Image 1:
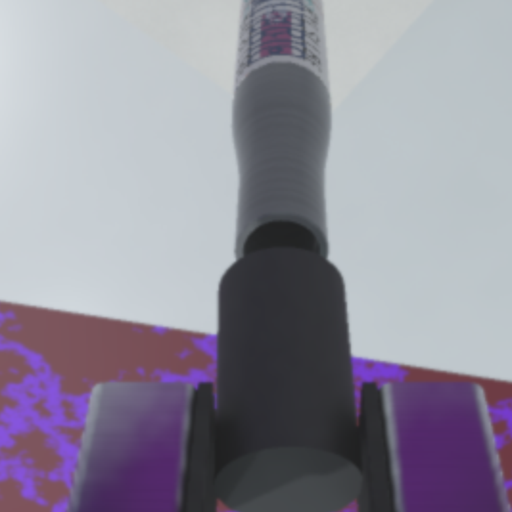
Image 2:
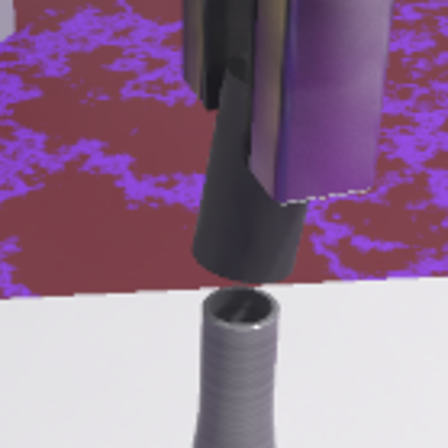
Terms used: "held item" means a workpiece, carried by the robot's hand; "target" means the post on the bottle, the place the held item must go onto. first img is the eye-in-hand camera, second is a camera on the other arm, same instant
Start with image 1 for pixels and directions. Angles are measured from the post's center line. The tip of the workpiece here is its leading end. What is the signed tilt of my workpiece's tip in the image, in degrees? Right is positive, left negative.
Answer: -1.6°
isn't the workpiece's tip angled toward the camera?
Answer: yes
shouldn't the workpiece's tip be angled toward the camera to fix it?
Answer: no
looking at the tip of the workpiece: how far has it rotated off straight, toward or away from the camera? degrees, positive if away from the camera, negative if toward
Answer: -10.2°
